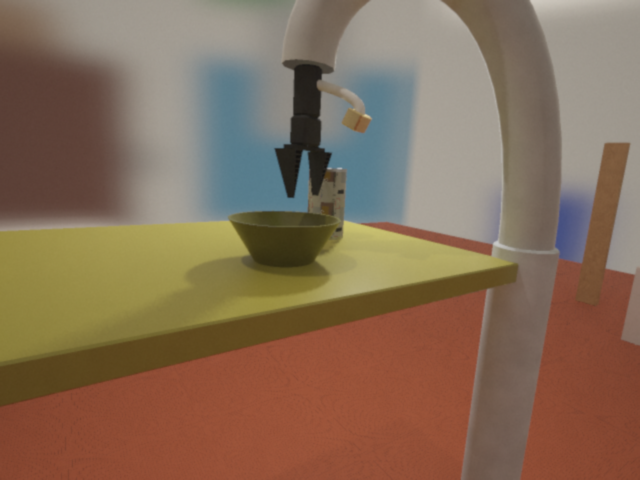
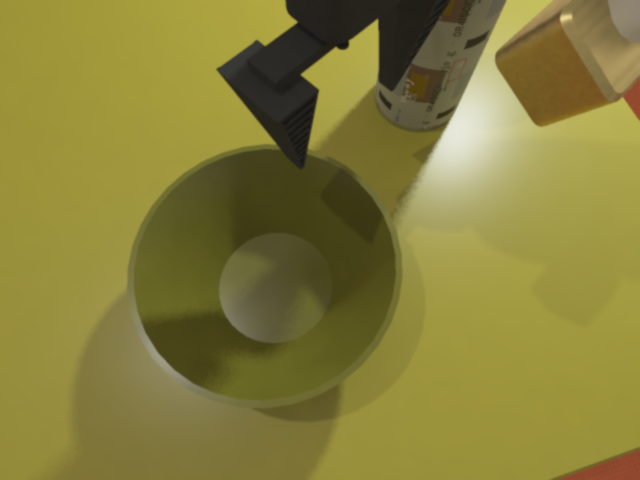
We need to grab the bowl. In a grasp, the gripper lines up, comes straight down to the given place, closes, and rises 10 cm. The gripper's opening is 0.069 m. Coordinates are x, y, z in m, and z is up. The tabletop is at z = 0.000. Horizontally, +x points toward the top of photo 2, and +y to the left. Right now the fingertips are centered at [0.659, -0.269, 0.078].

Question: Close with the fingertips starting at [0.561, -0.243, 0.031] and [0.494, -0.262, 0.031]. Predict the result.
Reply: It swings in the fingers, since they grip too far from its center of mass.
